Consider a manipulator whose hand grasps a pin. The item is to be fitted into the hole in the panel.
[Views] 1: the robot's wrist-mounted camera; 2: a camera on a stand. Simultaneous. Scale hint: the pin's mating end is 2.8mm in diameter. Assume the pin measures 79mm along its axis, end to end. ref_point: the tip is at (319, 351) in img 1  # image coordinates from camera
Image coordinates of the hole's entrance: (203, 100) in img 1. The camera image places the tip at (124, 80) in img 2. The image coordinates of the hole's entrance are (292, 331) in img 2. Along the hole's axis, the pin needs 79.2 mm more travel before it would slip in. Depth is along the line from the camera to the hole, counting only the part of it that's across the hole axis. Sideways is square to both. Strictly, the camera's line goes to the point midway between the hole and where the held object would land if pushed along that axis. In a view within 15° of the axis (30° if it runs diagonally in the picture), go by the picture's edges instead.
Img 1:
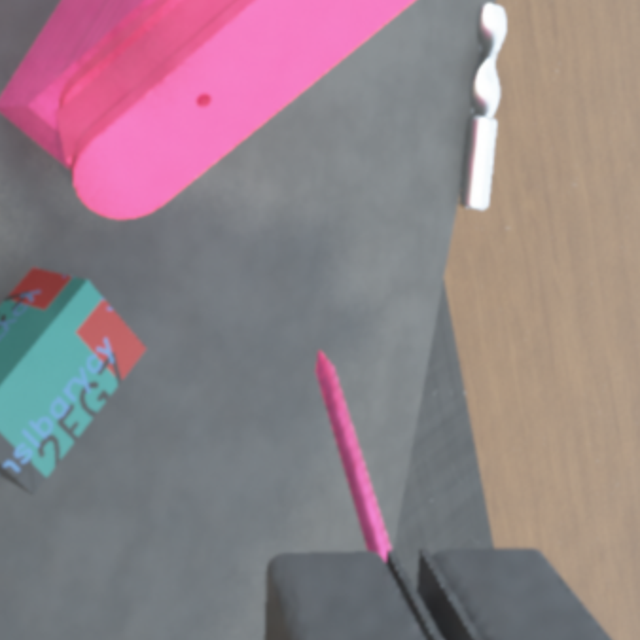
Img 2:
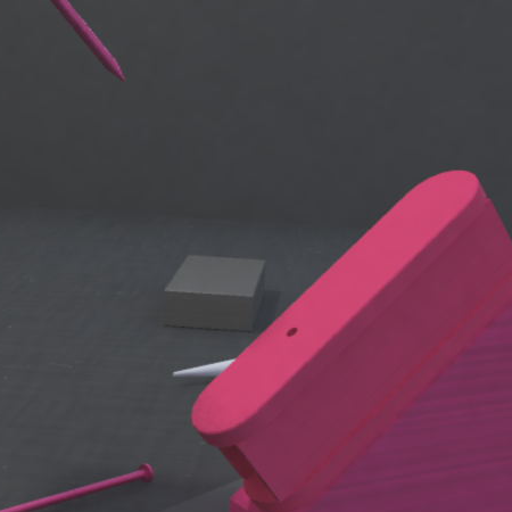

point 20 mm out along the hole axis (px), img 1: (225, 149)
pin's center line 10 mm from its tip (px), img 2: (95, 45)
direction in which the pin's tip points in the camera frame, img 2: [0.58, 0.65, 0.48]
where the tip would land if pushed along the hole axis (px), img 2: (292, 330)
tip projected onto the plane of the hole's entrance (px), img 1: (204, 97)
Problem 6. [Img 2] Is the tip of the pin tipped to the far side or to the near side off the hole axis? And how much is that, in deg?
5° to the near side
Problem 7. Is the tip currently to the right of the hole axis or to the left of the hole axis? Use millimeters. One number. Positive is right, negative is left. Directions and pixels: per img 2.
0.3
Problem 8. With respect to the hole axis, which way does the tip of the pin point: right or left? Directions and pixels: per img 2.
right
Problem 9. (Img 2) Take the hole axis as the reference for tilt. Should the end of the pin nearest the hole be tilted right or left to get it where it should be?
left
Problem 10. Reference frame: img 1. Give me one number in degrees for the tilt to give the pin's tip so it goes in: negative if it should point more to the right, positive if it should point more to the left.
+5°
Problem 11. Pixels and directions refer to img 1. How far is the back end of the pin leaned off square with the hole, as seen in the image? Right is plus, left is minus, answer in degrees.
-5°
